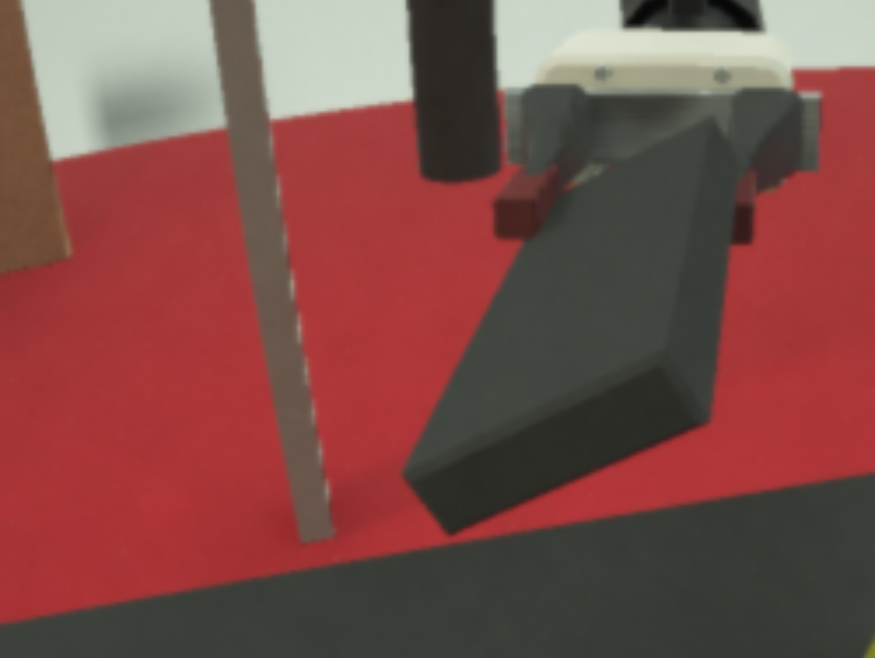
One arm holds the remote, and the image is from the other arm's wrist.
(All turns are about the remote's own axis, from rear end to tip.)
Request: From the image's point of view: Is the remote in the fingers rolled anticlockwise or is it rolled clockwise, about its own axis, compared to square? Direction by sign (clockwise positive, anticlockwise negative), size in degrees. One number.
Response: -29

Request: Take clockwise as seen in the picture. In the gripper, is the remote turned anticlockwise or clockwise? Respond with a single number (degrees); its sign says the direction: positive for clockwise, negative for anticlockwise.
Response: -29

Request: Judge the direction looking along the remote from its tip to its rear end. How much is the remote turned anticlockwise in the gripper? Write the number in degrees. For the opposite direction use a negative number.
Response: 29

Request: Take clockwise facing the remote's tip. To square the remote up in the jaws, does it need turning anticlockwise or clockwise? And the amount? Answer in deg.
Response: 29 deg clockwise
